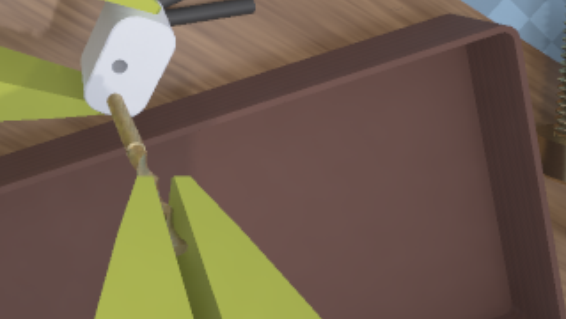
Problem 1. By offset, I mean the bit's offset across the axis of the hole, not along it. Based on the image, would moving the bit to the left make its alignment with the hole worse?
Yes
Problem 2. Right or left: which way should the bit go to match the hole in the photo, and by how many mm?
Right, 3 mm
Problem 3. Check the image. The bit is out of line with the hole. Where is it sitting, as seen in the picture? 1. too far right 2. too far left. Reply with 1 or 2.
2
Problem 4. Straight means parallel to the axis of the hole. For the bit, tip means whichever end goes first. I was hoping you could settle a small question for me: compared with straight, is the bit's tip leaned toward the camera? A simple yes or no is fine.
No
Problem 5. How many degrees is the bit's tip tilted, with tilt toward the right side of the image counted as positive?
-6°
